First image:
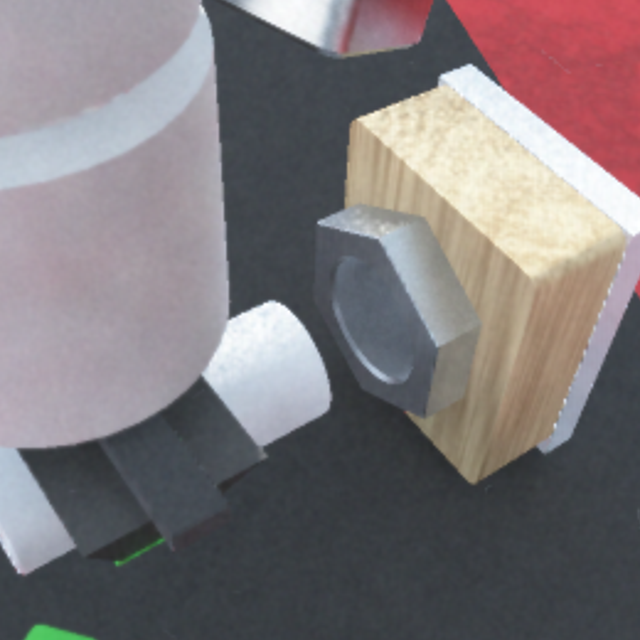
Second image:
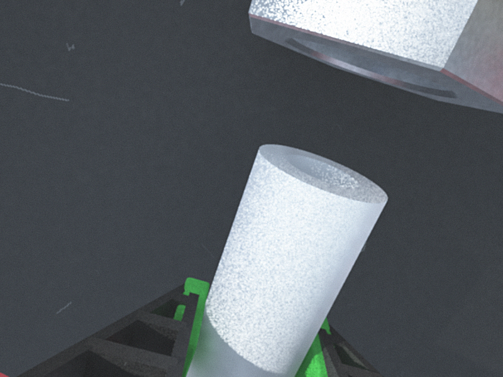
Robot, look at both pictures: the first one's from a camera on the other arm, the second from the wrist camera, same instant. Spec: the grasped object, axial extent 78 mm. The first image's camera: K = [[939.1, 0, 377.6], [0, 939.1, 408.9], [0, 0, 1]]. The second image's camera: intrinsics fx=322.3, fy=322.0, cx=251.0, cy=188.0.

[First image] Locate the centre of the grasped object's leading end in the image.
(294, 358)

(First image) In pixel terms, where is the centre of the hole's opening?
(369, 321)

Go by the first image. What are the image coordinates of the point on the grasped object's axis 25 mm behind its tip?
(205, 403)

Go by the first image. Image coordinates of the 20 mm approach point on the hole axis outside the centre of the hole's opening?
(304, 354)

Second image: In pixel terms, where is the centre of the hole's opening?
(365, 68)

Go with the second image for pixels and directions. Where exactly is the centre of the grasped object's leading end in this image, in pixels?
(322, 170)

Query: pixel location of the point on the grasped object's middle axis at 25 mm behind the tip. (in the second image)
(283, 259)

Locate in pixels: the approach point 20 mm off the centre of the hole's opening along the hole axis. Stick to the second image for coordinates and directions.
(327, 158)

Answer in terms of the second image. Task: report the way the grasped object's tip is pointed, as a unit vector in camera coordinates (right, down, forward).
[0.31, -0.88, -0.35]

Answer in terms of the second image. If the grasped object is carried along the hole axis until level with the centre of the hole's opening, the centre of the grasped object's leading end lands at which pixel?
(365, 68)

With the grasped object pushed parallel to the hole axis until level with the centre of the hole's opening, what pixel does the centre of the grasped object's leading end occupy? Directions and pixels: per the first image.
(369, 321)

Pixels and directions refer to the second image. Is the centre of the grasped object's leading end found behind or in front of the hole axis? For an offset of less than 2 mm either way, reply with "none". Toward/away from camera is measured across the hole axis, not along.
none
